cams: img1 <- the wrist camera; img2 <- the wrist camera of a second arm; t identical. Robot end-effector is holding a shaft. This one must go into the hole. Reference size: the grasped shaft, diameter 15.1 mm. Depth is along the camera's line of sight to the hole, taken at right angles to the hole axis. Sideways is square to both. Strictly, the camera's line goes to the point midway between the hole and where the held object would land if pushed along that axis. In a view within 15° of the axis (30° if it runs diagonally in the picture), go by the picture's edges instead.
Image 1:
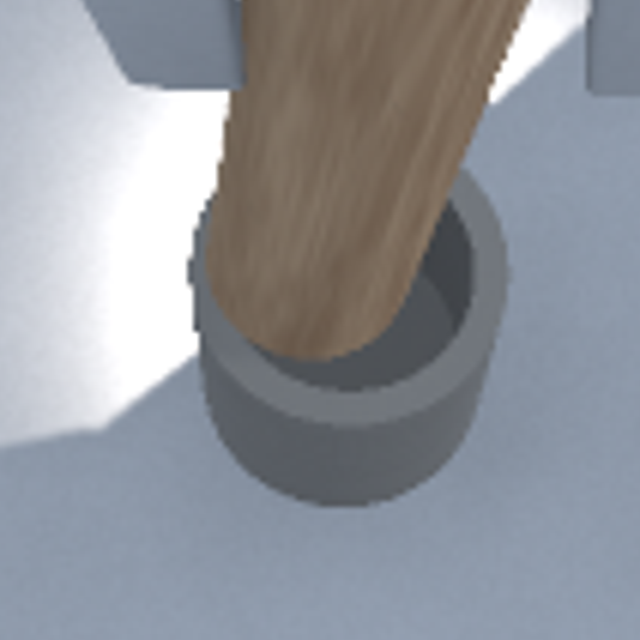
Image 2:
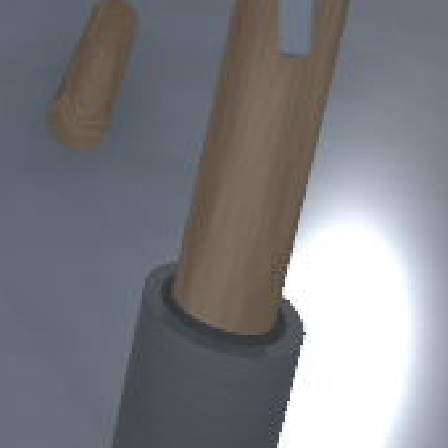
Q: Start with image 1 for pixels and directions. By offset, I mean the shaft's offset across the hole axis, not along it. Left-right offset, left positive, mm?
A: 3 mm
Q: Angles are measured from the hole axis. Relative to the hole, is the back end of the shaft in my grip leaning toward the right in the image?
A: Yes
